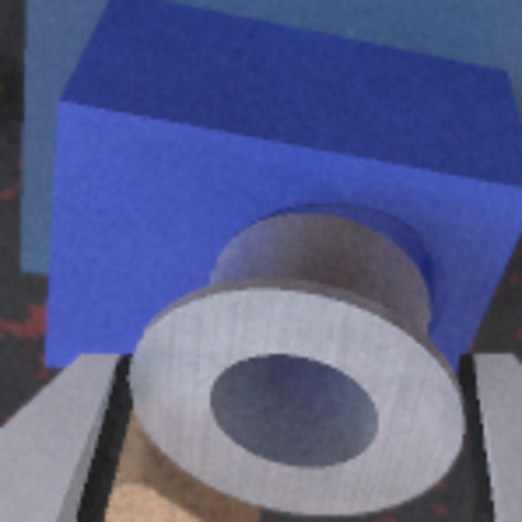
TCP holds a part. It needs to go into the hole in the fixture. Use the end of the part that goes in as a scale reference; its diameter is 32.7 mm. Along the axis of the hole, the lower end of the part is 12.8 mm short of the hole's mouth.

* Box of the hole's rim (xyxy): [224, 212, 436, 364]
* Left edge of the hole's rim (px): (224, 289)

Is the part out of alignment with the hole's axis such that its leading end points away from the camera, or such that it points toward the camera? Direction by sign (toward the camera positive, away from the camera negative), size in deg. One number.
-1
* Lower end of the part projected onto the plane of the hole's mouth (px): (322, 240)
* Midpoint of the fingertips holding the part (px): (297, 365)

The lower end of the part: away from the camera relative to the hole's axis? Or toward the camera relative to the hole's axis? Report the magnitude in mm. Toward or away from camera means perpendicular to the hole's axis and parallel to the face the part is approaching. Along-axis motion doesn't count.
Toward, 11.9 mm

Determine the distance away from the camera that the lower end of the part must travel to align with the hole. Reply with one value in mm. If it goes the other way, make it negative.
11.9
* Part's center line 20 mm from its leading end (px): (295, 406)

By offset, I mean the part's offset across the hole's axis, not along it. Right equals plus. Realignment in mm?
1.7 mm

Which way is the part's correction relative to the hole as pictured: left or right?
Right
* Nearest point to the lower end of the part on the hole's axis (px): (328, 352)
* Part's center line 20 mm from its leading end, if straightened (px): (314, 409)

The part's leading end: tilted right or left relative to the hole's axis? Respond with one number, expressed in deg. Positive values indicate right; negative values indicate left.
7
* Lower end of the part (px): (320, 298)
